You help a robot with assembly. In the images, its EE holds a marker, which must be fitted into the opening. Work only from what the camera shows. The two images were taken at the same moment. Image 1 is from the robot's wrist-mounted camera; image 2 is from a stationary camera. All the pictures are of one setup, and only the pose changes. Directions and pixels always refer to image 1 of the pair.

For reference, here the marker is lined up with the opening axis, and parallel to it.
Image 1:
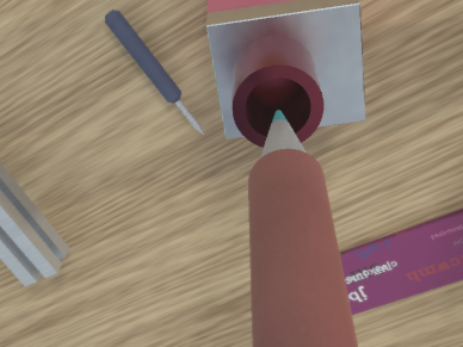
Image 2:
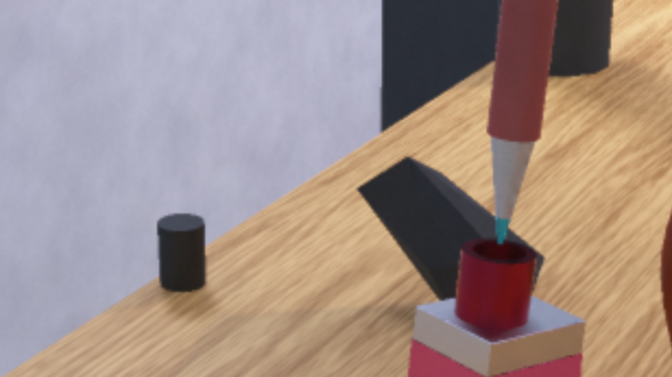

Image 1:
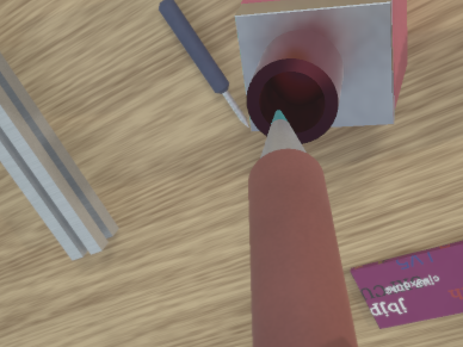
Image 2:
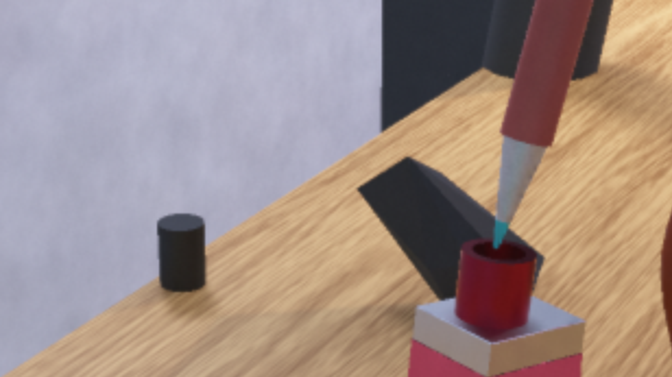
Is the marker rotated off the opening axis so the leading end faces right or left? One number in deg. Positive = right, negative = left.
-10

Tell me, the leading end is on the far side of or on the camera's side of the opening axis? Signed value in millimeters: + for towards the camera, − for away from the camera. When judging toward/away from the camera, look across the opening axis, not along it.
-3.0

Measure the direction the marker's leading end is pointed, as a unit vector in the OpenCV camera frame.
[0.00, -0.58, 0.82]
